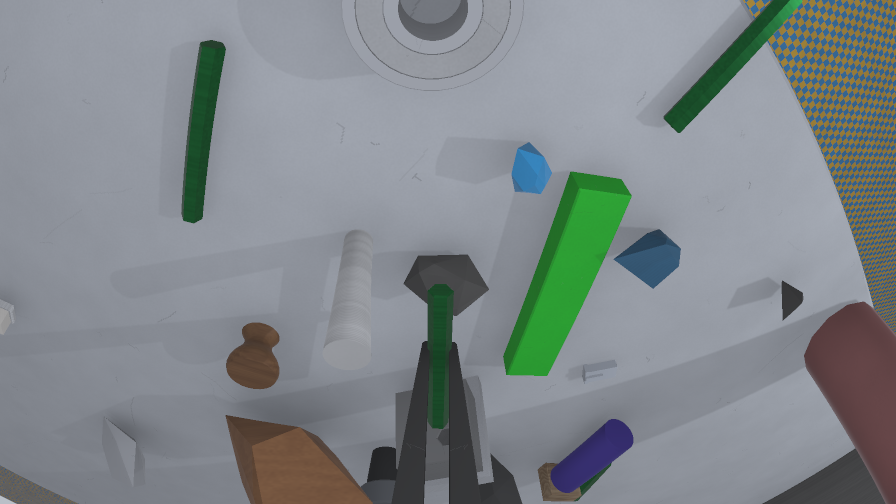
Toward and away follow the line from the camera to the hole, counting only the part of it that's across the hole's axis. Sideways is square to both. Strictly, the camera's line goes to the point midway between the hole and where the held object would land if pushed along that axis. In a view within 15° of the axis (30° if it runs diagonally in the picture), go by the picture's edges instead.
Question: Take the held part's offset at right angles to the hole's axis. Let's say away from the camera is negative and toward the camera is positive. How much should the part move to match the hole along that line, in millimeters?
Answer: +1.7 mm
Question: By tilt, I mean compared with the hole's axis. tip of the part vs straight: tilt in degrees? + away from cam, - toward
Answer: -2°
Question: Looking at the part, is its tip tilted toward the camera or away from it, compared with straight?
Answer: toward
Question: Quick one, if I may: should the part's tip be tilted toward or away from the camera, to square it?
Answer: Away
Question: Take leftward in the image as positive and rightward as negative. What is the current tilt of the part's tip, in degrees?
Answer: 20°
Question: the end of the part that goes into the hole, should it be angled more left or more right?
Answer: right
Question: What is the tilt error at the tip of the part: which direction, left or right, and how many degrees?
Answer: Left, 20°
